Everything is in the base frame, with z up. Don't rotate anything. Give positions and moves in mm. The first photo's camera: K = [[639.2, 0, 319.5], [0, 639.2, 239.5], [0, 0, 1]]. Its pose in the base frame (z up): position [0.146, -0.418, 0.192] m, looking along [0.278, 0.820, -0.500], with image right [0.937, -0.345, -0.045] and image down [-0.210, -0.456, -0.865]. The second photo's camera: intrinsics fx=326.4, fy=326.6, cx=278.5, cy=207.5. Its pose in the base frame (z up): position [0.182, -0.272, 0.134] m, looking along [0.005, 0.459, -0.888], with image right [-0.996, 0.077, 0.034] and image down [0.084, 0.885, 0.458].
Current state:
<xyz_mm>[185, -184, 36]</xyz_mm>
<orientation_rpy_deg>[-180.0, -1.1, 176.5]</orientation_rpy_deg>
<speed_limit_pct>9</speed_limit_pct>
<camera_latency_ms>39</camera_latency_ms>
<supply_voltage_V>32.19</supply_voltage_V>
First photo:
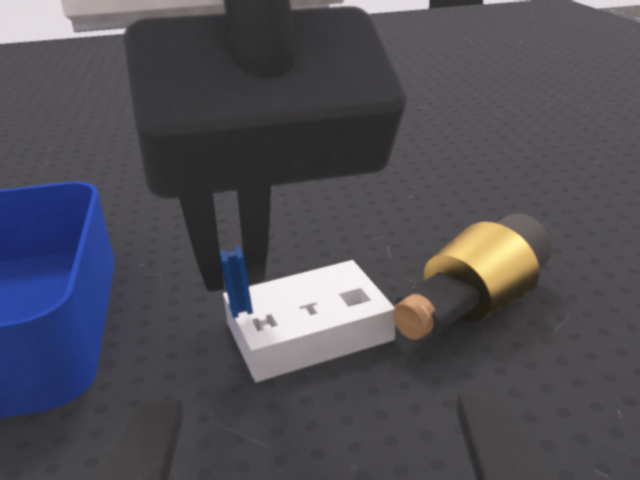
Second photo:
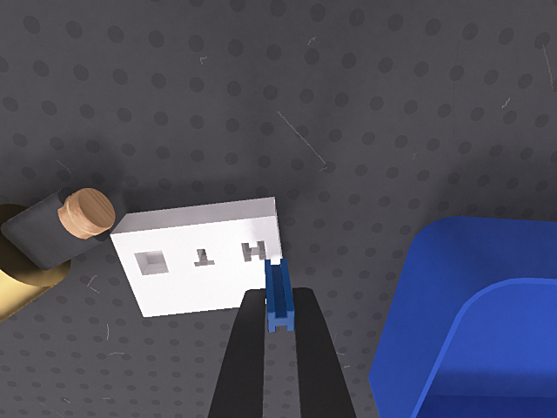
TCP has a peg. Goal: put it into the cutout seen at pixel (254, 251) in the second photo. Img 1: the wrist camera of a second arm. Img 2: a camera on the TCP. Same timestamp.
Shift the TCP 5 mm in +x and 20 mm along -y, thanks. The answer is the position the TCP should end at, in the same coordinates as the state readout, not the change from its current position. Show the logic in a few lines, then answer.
Now at [185, -184, 36]
Move by [5, -20, 0]
x: 185 + 5 = 190
y: -184 - 20 = -204
z: 36 + 0 = 36
So: [190, -204, 36]
